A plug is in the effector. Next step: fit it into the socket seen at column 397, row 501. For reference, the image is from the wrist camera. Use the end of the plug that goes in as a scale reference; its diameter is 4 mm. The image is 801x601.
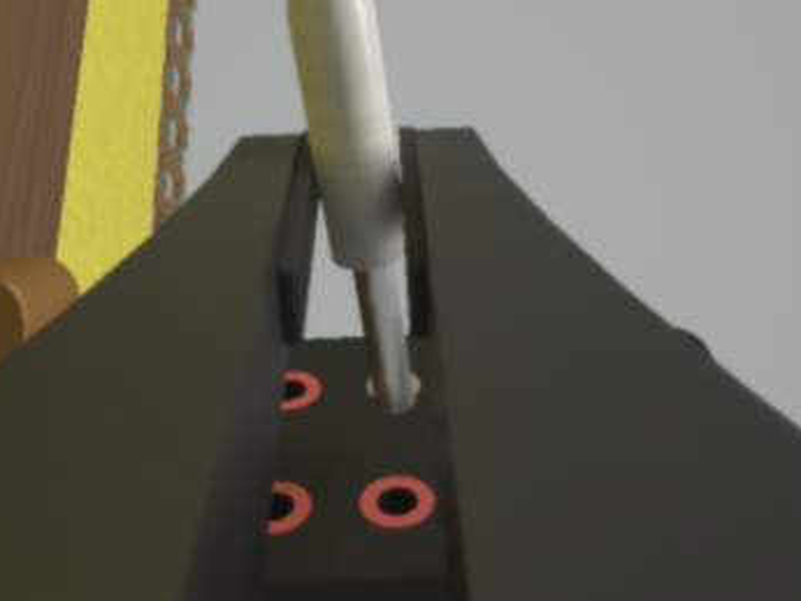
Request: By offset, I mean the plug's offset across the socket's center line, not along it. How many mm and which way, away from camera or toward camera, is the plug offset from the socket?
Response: 5.4 mm away from the camera.
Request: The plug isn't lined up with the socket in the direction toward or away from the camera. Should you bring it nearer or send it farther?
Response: Nearer
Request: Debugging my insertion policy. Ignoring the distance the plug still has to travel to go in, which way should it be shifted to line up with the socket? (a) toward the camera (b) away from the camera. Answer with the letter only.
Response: a
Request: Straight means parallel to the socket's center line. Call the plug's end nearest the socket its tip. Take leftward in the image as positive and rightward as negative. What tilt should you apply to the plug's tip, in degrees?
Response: 6°
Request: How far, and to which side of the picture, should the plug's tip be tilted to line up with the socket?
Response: 6° to the left
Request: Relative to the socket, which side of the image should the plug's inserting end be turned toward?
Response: Left
